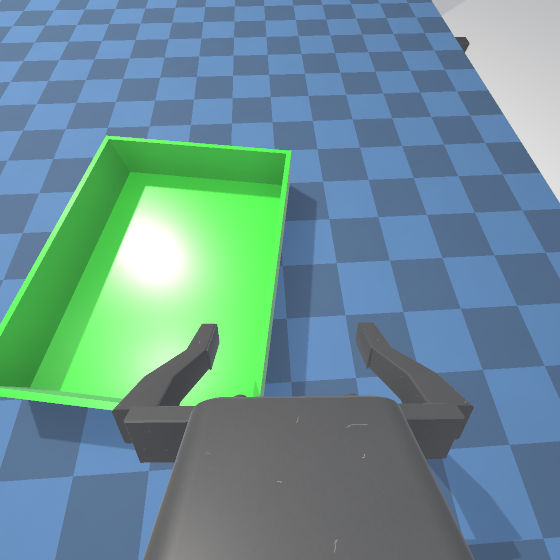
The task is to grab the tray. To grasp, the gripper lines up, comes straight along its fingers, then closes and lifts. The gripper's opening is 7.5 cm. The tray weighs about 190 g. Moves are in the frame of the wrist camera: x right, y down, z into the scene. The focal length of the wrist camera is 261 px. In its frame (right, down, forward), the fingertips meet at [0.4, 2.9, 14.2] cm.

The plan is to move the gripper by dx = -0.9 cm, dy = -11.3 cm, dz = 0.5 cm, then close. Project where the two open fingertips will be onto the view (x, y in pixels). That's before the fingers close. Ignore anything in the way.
[204, 131] and [337, 130]

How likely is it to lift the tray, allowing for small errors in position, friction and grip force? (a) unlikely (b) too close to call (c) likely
a

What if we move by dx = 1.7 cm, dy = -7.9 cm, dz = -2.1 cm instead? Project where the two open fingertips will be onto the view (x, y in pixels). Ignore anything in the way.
[244, 172] and [405, 172]

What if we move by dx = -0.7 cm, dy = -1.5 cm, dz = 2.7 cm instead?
[216, 301] and [333, 300]

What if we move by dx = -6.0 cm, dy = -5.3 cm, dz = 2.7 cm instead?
[135, 241] and [251, 241]

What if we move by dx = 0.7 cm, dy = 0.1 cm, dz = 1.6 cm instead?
[236, 328] and [359, 327]

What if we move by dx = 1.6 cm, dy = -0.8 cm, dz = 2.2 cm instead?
[251, 313] and [370, 312]

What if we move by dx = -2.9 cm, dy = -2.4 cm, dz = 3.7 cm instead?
[188, 287] and [298, 286]
